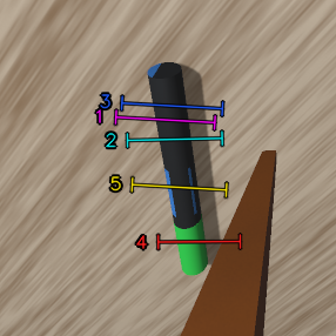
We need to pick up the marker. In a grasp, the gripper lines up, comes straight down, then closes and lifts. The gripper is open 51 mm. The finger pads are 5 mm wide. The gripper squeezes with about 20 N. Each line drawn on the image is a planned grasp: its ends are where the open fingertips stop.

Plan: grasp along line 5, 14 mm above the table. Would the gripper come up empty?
Yes.
